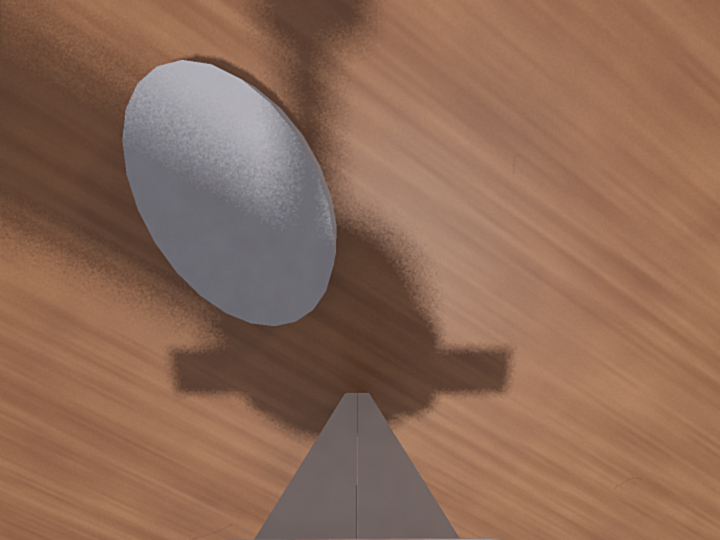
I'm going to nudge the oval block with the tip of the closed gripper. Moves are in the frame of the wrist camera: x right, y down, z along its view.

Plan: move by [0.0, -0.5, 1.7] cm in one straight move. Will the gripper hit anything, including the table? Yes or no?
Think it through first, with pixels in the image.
Path of the gripper's tip: [357, 410] to [357, 383]
Height above the table: 0.5 cm to -1.3 cm
After 0.6 cm, a finger hits the table at [364, 387].
Answer: Yes

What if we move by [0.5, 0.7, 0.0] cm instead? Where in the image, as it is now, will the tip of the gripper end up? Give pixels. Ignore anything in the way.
[369, 427]
